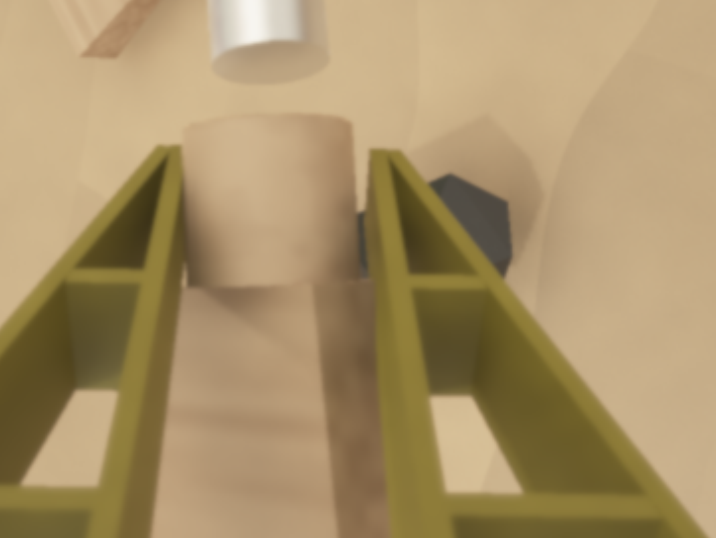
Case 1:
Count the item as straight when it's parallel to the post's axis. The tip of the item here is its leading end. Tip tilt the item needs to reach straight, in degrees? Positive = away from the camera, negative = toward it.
+11°
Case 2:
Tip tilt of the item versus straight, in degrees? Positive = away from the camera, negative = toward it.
-11°
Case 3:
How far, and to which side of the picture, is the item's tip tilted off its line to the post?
2° to the right
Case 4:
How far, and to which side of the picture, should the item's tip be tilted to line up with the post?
2° to the left
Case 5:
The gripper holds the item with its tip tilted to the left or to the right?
The tip is tilted to the right.
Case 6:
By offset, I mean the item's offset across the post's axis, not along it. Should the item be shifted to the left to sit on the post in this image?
No
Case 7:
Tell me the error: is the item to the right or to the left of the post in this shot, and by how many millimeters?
To the left, 1 millimeter
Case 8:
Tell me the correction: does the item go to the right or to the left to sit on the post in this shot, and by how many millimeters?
To the right, 1 millimeter
